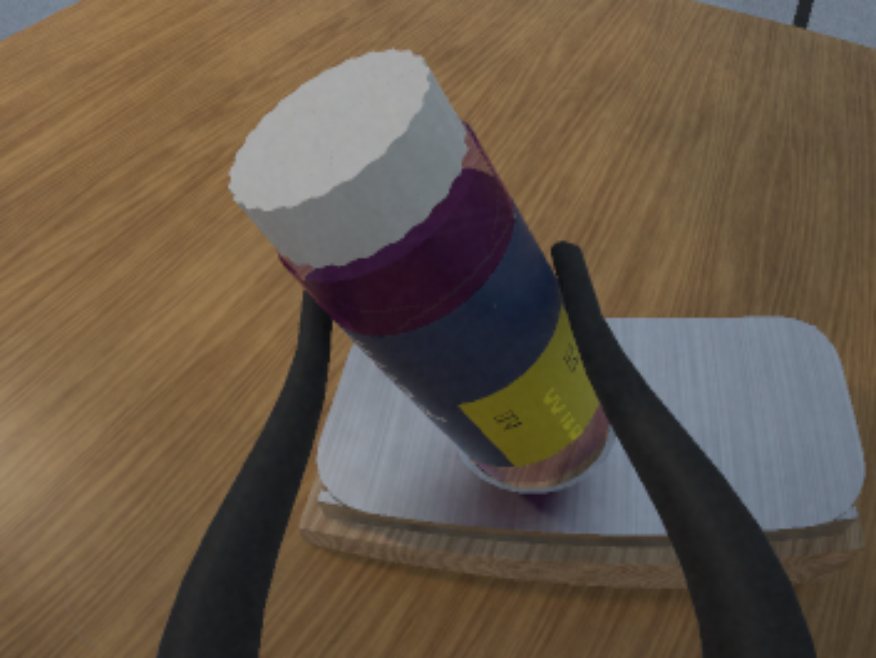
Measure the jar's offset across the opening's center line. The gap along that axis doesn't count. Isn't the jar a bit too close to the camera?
Yes
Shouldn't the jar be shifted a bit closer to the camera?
No
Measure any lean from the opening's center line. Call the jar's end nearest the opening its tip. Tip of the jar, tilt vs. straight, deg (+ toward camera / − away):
-5°
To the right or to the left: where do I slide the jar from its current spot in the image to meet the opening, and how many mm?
To the left, 1 mm
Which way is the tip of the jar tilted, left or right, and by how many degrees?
Right, 21 degrees
